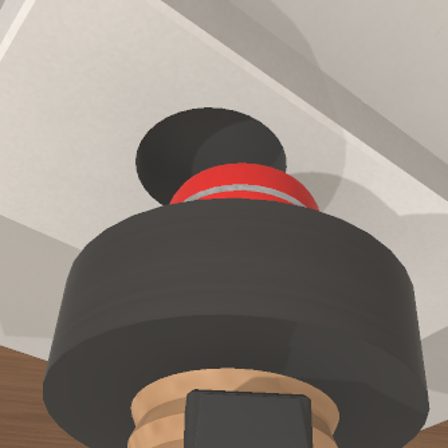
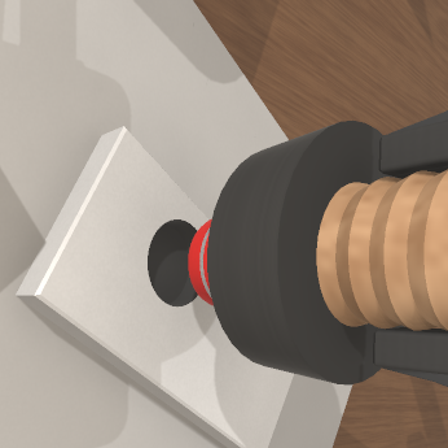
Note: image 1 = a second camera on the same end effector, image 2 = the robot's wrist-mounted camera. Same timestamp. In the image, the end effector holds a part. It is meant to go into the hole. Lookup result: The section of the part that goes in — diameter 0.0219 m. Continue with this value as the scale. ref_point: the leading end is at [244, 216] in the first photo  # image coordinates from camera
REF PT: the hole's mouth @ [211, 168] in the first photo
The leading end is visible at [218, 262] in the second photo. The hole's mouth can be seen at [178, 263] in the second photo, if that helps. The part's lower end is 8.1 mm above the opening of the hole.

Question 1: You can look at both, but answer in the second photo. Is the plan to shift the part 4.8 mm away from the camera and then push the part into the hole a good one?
No. That move goes the wrong way. Swing the part's back end 2.5 deg away from the camera, pivoting on its leading end. Shift the part 4.8 mm towards the camera. Then guide it straight in.
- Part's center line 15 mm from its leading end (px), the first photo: [239, 306]
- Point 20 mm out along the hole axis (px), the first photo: [210, 284]
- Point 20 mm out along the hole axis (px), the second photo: [250, 258]
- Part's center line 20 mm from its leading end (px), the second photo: [297, 258]
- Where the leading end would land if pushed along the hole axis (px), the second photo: [191, 264]
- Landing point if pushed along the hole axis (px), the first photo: [243, 171]
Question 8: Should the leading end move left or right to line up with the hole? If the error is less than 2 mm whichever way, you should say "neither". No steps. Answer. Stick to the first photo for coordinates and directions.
Left
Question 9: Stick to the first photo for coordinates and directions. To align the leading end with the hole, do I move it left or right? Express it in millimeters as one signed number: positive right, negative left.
-4.8
